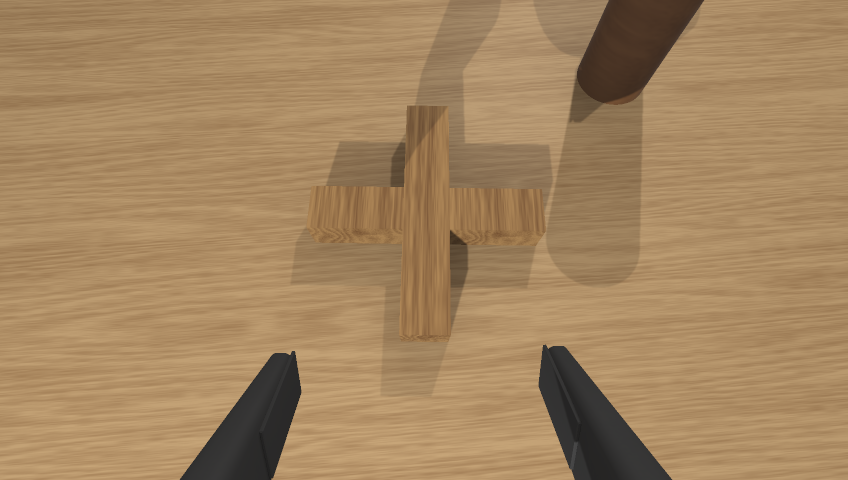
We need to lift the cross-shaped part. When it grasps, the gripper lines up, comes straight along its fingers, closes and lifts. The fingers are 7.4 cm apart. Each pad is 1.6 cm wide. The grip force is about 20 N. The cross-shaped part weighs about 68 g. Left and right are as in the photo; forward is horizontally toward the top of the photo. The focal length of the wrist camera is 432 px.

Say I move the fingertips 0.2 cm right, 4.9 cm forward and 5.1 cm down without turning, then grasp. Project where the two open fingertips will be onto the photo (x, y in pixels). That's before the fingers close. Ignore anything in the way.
[344, 270] and [505, 266]

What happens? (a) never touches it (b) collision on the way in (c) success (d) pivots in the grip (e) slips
a
